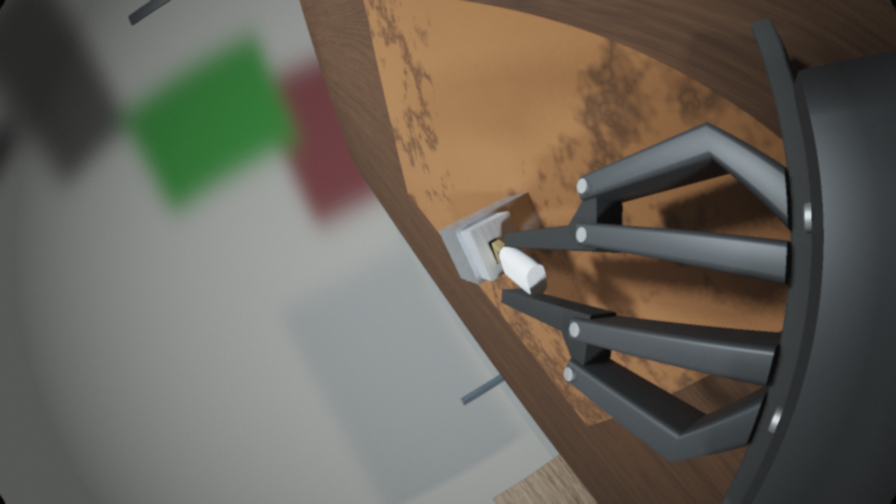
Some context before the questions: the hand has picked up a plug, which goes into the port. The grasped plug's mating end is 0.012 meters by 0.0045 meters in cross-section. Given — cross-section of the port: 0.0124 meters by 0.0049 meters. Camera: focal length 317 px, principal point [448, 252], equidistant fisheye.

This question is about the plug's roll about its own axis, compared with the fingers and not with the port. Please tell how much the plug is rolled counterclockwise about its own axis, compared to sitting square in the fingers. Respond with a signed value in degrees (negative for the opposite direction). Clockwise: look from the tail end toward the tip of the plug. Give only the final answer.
31

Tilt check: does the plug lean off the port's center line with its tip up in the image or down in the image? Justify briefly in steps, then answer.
Tip at [498, 250]
30 mm back along its center line: [530, 275]
If it were straight, that would be at [529, 253]
The difference has a component of 21.8 px down in the image
At about 2.33 px/mm, that's 21.8 / 2.33 = 9.4 mm
Its tail end leans asin(9.4 / 30) = 18° that way, so its tip points up in the image
Answer: up

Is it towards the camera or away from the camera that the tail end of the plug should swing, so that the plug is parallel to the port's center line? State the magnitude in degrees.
5° towards

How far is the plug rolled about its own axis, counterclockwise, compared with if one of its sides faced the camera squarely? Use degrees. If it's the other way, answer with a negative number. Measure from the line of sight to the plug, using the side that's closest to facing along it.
-29
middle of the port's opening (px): [496, 251]
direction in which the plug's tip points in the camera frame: [-0.33, -0.36, 0.87]
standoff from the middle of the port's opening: 2.1 mm
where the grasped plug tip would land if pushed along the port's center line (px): [496, 250]
